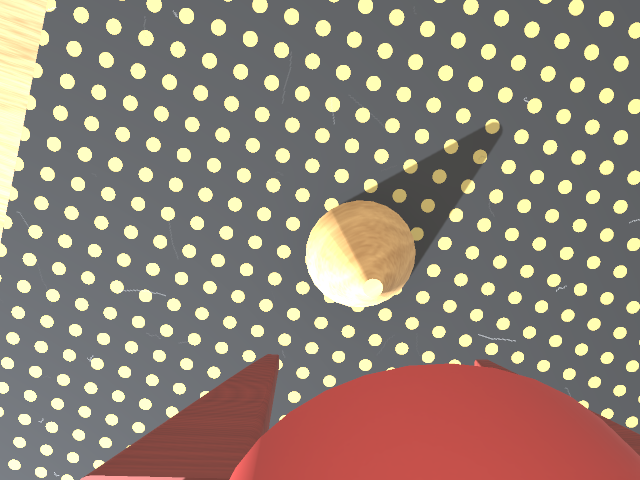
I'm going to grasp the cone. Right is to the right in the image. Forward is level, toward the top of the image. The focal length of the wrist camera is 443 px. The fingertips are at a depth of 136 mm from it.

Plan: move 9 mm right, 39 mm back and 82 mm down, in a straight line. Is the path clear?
Yes.

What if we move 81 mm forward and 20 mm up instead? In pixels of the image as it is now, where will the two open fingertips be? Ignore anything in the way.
(264, 70) and (530, 78)

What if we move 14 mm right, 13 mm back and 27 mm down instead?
(324, 357) and (484, 361)

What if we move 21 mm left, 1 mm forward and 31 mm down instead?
(229, 321) and (389, 325)
